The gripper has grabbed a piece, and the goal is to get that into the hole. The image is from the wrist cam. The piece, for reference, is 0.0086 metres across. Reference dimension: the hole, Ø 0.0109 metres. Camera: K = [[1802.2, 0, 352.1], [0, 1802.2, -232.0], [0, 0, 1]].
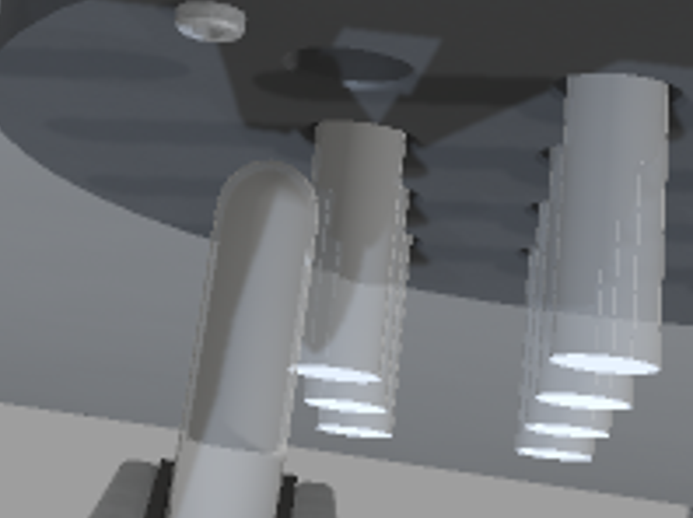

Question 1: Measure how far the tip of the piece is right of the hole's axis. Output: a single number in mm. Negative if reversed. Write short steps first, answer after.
Leading end at x=274, y=162, hole at x=350, y=68
Gap along the axis ≈ 8.3 mm
Pushed straight in, it lands at x=287, y=69
Its miss has a component of 62.7 px left
Scale that way ≈ 11.51 px/mm
Offset = 62.7 / 11.51 = 5.4 mm
Answer: -5.4
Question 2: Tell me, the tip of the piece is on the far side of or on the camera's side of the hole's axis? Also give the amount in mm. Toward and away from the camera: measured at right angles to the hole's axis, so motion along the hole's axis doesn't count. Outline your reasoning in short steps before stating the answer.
Leading end at x=274, y=162, hole at x=350, y=68
Gap along the axis ≈ 8.3 mm
Pushed straight in, it lands at x=287, y=69
Its miss has a component of 8.5 px away from the camera
Scale that way ≈ 3.31 px/mm
Offset = 8.5 / 3.31 = 2.6 mm
Answer: 2.6 mm to the far side
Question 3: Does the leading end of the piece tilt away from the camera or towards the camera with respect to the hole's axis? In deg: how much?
0 degrees
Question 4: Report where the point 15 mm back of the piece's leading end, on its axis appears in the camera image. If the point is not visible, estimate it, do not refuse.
x=247, y=343
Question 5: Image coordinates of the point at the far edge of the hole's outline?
x=347, y=86
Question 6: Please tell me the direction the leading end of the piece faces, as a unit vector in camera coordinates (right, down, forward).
[0.13, -0.89, 0.44]
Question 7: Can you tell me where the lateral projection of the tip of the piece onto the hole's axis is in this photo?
x=339, y=163
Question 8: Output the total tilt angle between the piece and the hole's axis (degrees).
1
